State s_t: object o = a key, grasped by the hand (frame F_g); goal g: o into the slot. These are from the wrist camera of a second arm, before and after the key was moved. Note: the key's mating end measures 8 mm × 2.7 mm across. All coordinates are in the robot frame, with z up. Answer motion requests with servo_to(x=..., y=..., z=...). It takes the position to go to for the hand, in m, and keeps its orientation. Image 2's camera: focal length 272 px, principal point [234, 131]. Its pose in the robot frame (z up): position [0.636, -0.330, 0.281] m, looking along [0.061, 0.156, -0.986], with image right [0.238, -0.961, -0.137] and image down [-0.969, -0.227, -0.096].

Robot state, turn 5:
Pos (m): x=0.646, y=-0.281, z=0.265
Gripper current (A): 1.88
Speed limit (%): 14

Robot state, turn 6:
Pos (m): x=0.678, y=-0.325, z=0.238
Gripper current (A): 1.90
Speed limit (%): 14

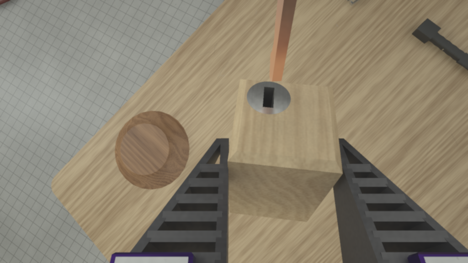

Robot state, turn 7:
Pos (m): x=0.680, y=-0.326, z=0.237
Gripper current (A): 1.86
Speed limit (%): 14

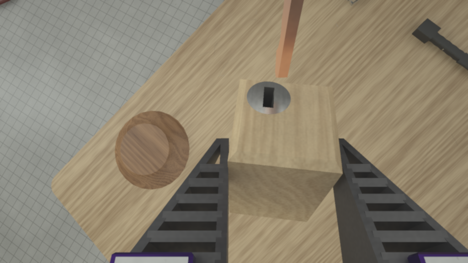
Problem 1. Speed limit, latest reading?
14%

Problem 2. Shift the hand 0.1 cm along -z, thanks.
servo_to(x=0.680, y=-0.326, z=0.236)
